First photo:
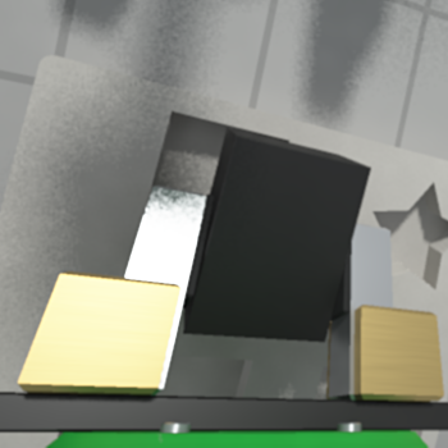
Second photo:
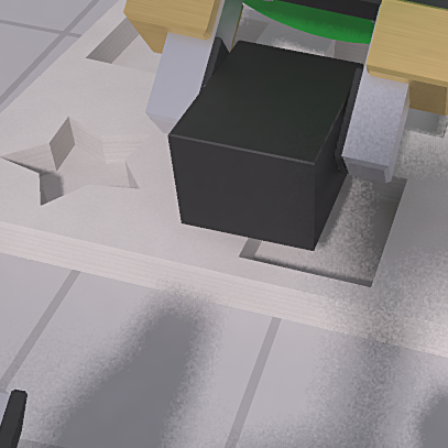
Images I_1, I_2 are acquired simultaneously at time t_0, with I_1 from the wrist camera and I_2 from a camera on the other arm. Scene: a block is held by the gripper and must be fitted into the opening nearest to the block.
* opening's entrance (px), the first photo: x=213, y=201
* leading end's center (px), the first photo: x=265, y=216
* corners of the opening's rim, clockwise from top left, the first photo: x=171, y=110, x=289, y=140, x=251, y=284, x=129, y=269
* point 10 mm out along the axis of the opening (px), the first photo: x=214, y=209
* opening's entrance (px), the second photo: x=328, y=215
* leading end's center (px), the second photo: x=276, y=183
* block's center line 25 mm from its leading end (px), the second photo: x=273, y=106
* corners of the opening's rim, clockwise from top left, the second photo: x=293, y=153, x=407, y=179, x=371, y=287, x=238, y=256
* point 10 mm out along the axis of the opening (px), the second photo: x=330, y=187
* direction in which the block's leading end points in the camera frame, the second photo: [-0.09, 0.68, 0.73]
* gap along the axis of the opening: 7 mm
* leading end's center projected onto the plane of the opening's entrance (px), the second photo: x=276, y=203
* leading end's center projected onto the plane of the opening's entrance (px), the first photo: x=262, y=210
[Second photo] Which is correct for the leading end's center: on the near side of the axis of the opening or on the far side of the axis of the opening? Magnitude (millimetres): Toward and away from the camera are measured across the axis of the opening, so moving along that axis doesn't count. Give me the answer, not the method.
far side, 4 mm
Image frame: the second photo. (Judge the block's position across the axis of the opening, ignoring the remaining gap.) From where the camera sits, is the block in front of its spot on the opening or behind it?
behind
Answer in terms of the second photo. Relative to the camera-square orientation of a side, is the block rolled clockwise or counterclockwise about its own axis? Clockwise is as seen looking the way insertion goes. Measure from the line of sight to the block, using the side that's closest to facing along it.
clockwise
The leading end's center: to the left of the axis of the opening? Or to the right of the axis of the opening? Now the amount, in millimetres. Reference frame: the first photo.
right, 15 mm
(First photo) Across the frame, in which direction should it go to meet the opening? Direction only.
left
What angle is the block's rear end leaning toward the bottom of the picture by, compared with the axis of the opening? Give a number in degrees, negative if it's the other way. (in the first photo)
0
